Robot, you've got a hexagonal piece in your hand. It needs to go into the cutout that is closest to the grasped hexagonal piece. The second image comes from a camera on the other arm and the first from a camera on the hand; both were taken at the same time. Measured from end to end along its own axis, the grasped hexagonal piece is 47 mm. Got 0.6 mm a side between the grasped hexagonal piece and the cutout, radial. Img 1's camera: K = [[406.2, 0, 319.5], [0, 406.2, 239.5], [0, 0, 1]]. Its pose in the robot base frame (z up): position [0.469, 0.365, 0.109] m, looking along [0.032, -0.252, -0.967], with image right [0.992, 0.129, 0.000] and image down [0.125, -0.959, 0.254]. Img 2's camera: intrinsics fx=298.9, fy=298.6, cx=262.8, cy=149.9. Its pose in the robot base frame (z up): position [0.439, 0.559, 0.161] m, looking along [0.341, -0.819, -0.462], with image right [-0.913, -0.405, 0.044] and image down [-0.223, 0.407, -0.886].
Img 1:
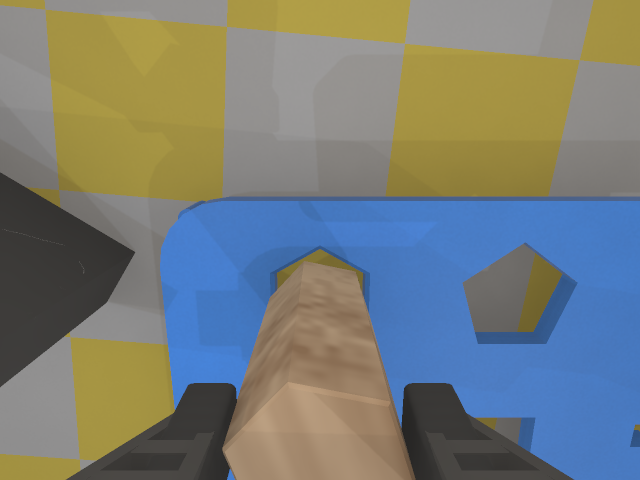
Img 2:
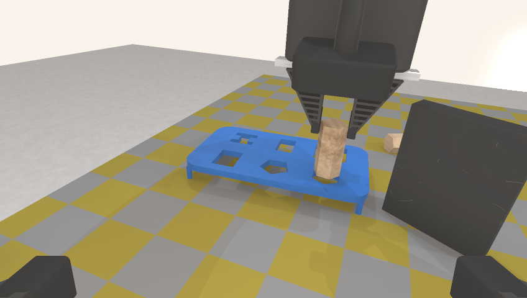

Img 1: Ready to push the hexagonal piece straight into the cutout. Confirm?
Not yet. Twist the hexagonal piece 18° clockwise, as seen from its rear end. Then slide it straight in.
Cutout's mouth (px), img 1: (320, 300)
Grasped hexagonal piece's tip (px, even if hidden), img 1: (320, 307)
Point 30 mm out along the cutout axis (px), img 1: (319, 371)
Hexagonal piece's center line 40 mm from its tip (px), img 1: (320, 426)
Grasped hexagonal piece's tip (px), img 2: (326, 172)
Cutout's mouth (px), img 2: (325, 176)
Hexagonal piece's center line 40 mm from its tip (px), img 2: (333, 131)
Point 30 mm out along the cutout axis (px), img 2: (330, 146)
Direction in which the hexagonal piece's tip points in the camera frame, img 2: [-0.04, 0.88, 0.48]
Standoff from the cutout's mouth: 3.8 mm
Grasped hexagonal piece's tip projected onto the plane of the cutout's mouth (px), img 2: (325, 176)
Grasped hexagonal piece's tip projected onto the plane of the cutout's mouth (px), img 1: (320, 300)
